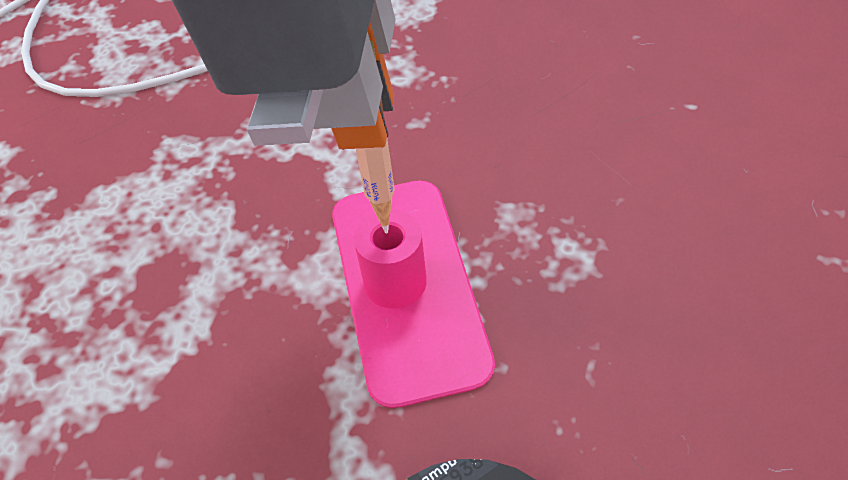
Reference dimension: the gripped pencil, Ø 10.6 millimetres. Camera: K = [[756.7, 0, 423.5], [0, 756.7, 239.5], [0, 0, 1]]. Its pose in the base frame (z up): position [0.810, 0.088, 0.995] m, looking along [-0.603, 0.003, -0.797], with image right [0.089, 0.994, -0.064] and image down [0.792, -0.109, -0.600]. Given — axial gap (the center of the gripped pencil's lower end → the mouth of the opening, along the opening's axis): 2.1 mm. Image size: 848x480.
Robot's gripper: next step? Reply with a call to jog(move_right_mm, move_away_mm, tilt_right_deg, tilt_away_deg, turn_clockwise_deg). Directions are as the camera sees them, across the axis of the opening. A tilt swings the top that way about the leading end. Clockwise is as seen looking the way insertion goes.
jog(0.2, -0.2, 0, 0, 0)

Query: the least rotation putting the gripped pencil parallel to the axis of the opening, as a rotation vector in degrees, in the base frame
[0, 0, 0]

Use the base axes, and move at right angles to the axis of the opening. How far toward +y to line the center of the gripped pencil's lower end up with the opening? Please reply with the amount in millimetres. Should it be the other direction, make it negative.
0.2

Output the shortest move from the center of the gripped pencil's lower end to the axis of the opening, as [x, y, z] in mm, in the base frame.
[0.2, 0.2, 0.0]
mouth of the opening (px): (387, 235)
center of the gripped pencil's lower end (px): (386, 232)
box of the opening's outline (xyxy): [372, 223, 403, 248]
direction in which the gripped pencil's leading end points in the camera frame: [0.06, 0.60, 0.80]
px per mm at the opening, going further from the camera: 2.1
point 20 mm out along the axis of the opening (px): (381, 201)
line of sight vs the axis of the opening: 38°
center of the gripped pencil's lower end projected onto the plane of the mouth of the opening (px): (387, 235)
